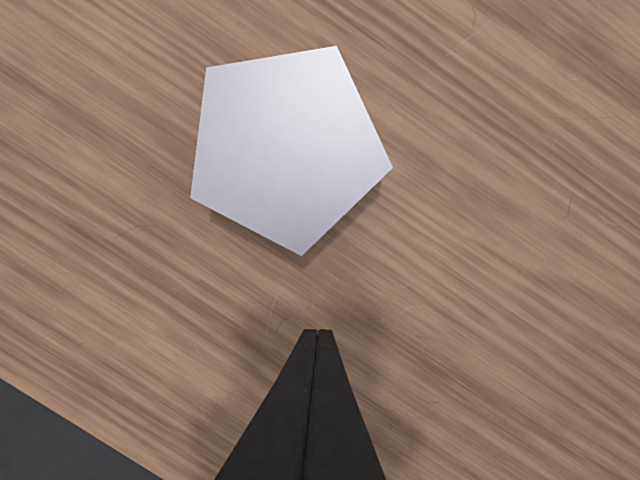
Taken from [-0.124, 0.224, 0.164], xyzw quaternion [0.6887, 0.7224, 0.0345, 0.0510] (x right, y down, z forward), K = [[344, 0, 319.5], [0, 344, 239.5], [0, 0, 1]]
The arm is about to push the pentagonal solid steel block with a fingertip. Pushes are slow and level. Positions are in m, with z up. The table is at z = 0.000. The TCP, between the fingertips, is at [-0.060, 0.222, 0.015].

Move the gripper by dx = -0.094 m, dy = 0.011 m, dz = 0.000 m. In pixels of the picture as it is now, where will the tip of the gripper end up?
[354, 128]

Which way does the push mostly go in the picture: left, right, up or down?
up

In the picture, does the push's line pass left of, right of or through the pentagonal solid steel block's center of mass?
Right of it

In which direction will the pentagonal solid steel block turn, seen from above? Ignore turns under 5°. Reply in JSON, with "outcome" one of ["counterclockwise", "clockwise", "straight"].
{"outcome": "counterclockwise"}
